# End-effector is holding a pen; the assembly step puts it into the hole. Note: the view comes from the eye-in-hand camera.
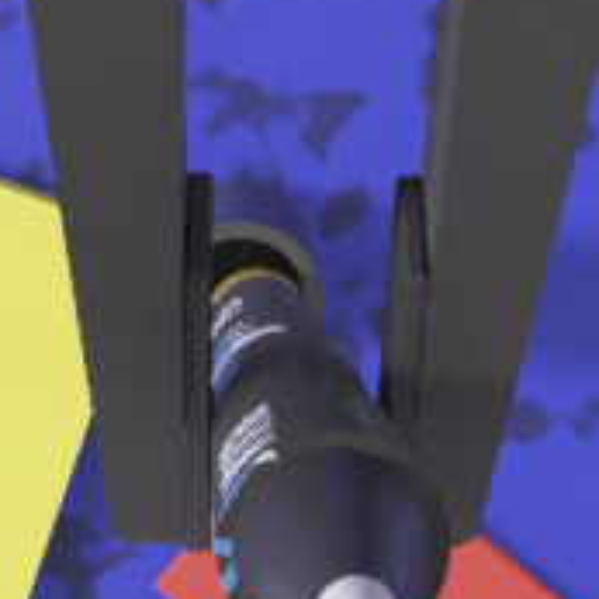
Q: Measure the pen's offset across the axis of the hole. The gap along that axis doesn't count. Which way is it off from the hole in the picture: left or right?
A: Right

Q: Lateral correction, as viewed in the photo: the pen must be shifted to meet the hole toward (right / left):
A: Left

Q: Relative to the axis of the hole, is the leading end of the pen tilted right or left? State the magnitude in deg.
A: 1° left

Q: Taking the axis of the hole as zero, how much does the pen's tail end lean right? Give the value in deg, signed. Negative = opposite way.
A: +1

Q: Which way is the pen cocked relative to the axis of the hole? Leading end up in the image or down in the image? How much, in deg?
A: 6° down

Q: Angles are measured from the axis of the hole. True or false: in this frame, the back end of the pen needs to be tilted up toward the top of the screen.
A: False

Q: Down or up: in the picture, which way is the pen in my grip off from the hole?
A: down

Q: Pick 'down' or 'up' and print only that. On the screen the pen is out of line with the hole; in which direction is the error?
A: down

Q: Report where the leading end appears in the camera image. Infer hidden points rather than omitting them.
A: (257,317)

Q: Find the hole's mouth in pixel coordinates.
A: (240,303)

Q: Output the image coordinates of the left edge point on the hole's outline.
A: (174,304)

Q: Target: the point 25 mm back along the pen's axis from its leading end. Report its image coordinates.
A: (264,341)

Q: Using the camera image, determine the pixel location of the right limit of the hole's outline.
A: (306,303)

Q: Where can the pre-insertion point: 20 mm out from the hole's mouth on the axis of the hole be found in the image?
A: (241,343)

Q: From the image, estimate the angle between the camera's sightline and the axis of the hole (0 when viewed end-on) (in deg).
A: 9

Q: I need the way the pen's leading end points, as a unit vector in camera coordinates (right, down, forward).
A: [-0.03, -0.14, 0.99]

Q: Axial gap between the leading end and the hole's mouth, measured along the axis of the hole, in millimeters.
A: Unclear when looking along the axis: roughly 0 to 12 mm. A look from the side would help.

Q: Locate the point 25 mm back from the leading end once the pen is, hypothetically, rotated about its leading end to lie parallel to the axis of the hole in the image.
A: (260,371)

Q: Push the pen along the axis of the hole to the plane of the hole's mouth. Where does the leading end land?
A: (257,314)
